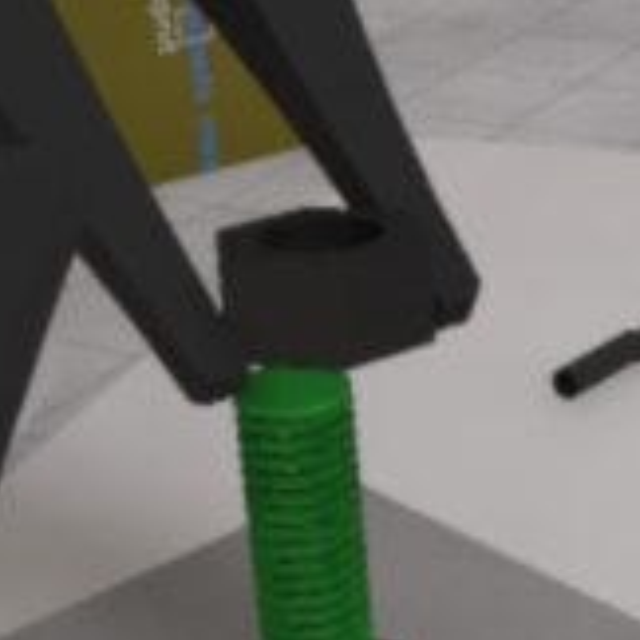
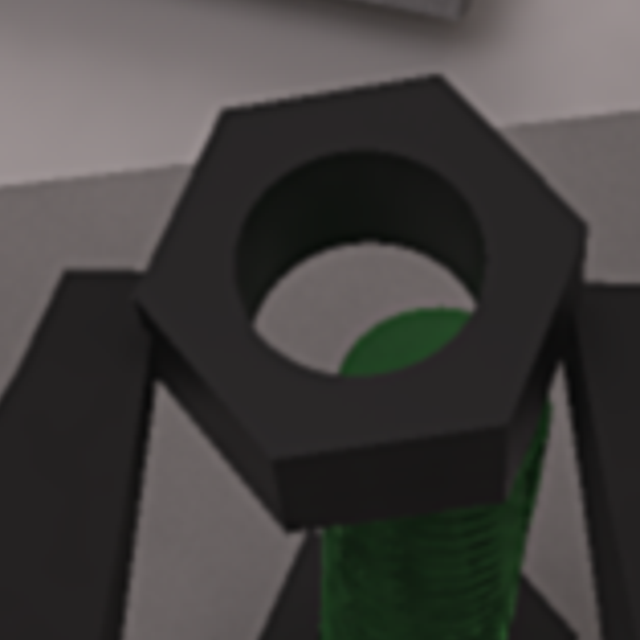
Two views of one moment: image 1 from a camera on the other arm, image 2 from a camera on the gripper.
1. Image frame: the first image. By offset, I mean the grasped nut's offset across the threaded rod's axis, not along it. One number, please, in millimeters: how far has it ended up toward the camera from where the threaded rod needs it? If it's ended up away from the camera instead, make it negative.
-1.9 mm
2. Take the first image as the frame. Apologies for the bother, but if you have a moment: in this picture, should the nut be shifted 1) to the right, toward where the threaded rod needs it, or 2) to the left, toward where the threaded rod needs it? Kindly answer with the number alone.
2
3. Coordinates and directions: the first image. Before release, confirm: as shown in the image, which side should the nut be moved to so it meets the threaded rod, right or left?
Left
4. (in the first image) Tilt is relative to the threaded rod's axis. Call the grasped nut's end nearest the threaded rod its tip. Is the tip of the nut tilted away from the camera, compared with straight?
No
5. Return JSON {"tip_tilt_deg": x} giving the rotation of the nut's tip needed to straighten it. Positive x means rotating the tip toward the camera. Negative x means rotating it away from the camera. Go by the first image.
{"tip_tilt_deg": -6}
